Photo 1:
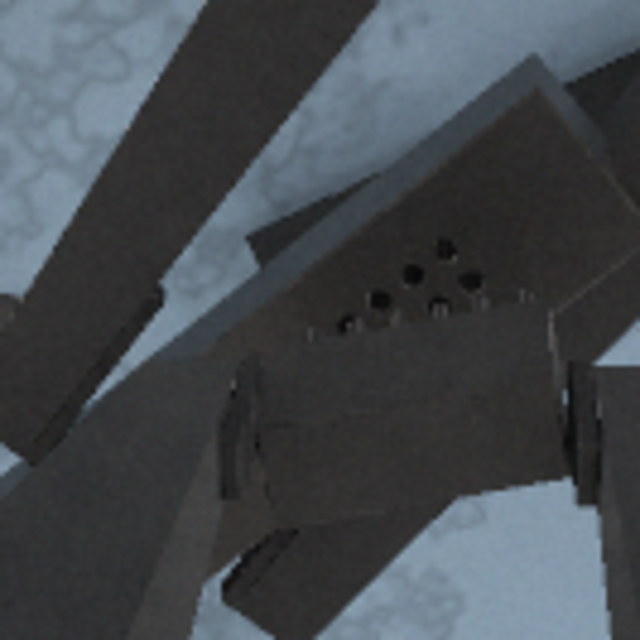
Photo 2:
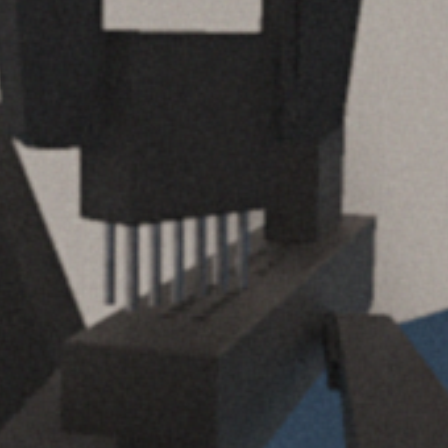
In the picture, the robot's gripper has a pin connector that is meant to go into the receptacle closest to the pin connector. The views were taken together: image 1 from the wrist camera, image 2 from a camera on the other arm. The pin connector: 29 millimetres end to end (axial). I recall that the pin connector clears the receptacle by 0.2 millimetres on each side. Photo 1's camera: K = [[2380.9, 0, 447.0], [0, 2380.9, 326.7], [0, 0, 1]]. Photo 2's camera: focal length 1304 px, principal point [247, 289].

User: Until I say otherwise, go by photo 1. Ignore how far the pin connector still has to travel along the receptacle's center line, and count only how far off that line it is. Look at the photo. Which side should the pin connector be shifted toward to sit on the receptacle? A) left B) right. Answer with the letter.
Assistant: A
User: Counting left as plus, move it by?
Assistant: 4 mm
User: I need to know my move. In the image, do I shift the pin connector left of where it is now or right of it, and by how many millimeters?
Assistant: Left of it, 4 mm
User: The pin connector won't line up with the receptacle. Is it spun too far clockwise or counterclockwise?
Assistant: It's spun 28° too far clockwise.
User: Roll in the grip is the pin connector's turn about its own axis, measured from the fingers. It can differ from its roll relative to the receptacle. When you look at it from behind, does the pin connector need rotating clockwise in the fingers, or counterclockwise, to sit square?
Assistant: clockwise
